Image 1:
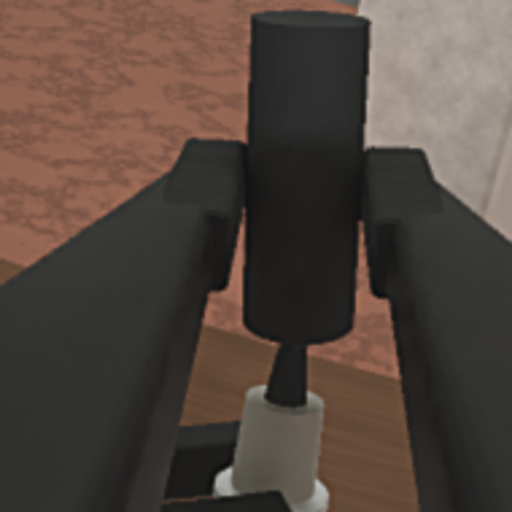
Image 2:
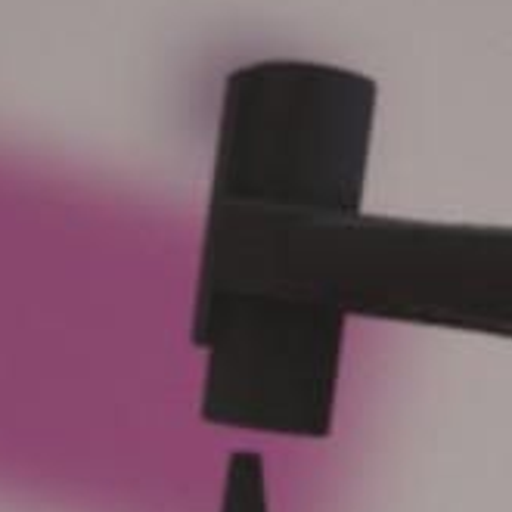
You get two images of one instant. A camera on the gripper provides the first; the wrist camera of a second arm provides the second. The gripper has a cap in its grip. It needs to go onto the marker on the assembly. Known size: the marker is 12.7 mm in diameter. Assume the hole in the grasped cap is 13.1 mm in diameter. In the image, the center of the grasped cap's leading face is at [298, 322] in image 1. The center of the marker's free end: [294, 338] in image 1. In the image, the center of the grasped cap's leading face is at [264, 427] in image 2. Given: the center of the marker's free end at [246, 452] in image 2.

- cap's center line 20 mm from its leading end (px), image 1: [303, 188]
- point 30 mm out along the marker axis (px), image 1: [324, 134]
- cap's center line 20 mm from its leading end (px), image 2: [287, 264]
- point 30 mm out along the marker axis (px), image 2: [255, 210]
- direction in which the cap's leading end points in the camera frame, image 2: [-0.14, 0.99, 0.10]
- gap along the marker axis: 0.0031 m
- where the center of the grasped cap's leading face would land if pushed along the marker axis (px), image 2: [263, 453]
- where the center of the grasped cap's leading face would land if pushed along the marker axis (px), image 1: [295, 343]
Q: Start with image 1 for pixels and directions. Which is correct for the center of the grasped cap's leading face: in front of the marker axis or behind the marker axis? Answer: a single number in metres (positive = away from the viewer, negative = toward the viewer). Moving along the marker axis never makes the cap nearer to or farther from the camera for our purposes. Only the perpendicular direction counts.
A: -0.0022
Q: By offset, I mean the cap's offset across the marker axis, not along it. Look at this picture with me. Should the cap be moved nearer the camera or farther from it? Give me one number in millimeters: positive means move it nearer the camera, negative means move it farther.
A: -2.2 mm
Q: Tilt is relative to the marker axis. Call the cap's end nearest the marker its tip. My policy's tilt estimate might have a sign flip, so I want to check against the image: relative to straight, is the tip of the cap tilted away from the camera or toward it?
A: The tip is tilted away from the camera.
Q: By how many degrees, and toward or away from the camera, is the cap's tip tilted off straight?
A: 7 degrees, away from the camera.
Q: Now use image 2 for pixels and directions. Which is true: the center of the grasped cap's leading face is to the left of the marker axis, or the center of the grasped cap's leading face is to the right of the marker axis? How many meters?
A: right, 0.0021 m
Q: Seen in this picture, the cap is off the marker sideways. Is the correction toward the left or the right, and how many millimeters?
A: Toward the left, 2.1 mm
